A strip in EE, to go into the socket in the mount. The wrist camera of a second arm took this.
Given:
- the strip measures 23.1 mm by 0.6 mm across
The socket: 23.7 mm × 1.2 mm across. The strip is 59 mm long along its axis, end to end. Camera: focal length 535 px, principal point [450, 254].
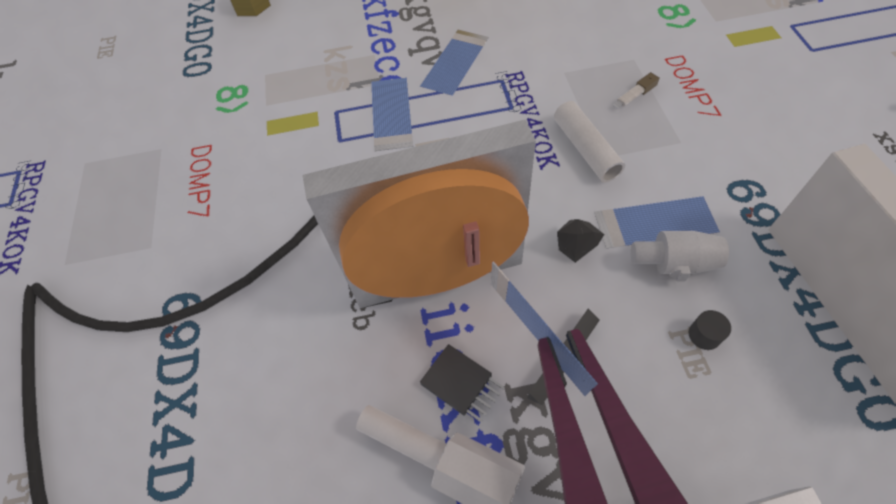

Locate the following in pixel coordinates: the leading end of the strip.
[491, 273]
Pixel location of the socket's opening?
[473, 249]
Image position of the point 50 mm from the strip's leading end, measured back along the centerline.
[574, 370]
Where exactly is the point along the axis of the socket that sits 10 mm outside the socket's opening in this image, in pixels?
[480, 269]
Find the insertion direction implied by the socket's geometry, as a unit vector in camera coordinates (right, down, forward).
[-0.27, -0.82, 0.50]
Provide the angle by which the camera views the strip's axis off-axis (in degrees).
73°
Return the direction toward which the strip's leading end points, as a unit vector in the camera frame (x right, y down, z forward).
[-0.59, -0.72, 0.37]
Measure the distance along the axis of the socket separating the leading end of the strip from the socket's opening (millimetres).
11.5 mm
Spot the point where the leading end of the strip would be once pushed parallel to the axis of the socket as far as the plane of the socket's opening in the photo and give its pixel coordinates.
[483, 250]
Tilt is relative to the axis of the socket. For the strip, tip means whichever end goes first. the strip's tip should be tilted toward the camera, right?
no
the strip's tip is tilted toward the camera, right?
yes
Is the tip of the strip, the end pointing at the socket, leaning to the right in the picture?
No
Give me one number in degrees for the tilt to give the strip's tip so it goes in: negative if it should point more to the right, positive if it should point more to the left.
-19°
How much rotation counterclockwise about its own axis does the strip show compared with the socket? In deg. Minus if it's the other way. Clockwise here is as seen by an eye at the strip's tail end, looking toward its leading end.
1
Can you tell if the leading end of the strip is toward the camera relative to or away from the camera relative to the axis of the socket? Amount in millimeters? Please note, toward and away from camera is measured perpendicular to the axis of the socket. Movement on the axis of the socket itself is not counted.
away, 3.7 mm
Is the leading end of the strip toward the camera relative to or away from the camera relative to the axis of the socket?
away
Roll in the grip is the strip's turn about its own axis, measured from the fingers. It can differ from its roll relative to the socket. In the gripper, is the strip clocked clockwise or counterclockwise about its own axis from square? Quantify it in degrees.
0°
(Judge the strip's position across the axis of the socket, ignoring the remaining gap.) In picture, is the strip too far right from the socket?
Yes
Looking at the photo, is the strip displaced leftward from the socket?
No
